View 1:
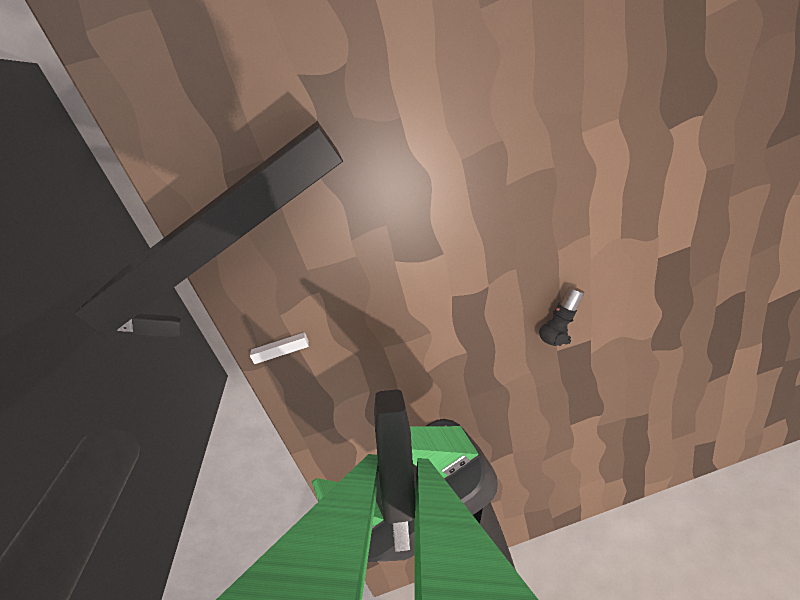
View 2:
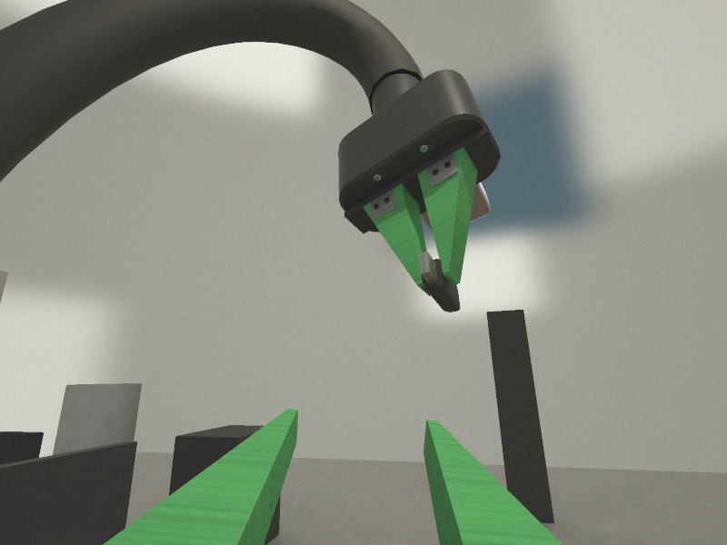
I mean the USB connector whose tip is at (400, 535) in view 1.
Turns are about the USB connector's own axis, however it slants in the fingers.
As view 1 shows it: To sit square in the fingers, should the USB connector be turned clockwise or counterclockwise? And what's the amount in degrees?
7 degrees clockwise
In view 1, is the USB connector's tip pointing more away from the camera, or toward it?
Away
